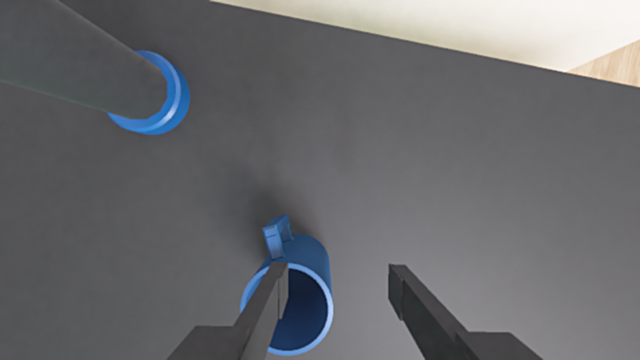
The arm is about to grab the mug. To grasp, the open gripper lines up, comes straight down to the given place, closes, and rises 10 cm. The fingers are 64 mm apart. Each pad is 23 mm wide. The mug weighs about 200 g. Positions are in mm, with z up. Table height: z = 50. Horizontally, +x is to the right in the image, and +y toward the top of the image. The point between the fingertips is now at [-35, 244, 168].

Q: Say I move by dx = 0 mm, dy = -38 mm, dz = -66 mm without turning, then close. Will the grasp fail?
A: No

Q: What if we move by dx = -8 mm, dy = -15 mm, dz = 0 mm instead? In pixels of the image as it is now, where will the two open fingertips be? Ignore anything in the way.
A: [275, 302] and [374, 304]

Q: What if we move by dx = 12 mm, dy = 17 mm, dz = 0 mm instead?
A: [306, 252] and [406, 254]

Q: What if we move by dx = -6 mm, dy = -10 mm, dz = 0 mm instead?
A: [278, 294] and [378, 296]

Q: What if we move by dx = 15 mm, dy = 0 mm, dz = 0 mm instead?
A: [310, 279] and [410, 281]
